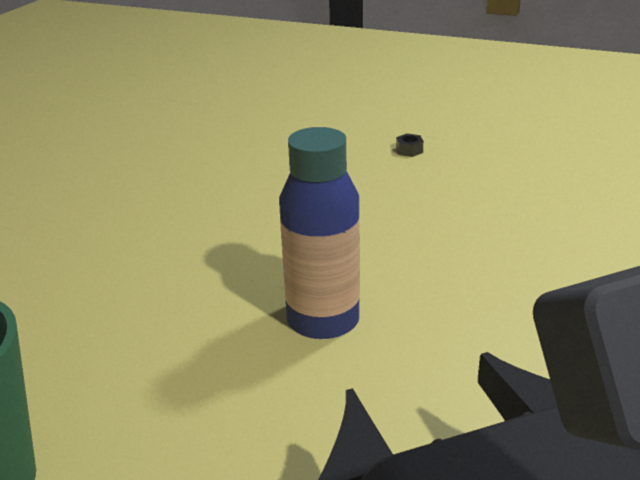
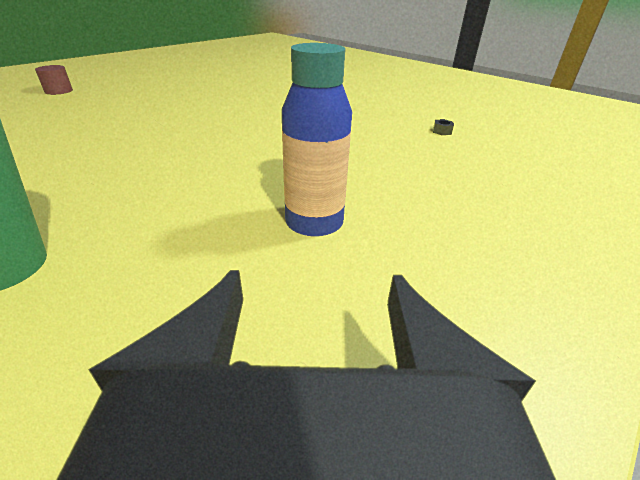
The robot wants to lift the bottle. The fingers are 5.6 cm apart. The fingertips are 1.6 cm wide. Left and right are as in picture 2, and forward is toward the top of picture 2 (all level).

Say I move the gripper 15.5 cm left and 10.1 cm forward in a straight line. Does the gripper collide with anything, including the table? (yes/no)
yes
